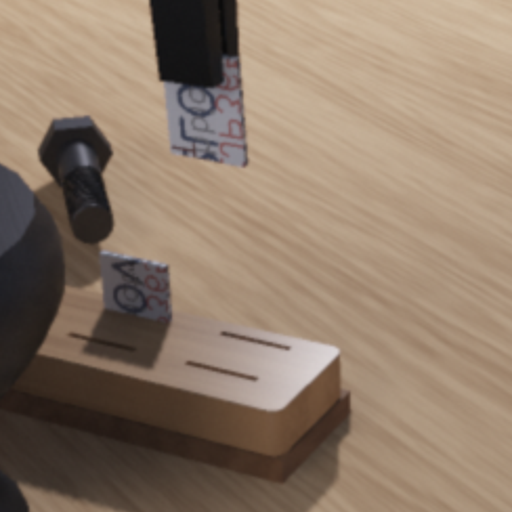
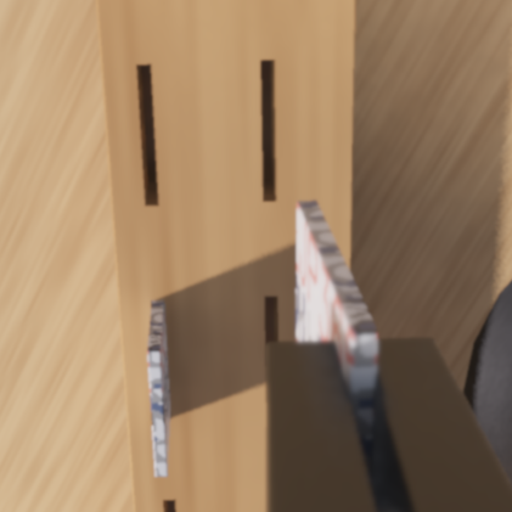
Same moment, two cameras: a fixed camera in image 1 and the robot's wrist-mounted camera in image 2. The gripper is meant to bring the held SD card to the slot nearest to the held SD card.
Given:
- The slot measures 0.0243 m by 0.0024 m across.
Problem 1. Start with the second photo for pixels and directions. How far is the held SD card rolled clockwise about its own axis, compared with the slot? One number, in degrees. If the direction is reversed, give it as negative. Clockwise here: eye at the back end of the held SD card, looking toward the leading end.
1
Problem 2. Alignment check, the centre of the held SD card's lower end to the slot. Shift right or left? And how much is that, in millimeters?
0 mm
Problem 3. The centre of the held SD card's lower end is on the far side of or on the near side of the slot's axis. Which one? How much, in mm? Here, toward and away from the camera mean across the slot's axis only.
0 mm
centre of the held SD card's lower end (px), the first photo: (209, 159)
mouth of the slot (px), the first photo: (221, 370)
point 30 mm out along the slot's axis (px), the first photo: (216, 279)
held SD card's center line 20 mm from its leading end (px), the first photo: (203, 93)
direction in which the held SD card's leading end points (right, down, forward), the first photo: [0.03, 0.89, 0.46]
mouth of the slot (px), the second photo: (268, 132)
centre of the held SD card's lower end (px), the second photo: (305, 302)
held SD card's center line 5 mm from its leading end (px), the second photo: (312, 322)
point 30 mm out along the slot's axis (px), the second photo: (281, 191)
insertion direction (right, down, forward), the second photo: [-0.01, -0.39, 0.92]
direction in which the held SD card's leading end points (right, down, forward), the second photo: [-0.07, -0.39, 0.92]
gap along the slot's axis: 67 mm
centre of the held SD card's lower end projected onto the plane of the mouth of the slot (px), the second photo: (268, 133)
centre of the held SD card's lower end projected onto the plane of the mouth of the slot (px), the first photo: (221, 370)
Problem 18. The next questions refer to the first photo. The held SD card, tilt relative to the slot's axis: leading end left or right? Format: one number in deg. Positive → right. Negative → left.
2
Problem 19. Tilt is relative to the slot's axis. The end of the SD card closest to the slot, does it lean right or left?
It leans right.
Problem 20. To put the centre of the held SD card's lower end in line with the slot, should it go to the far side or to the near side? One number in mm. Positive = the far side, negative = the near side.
0
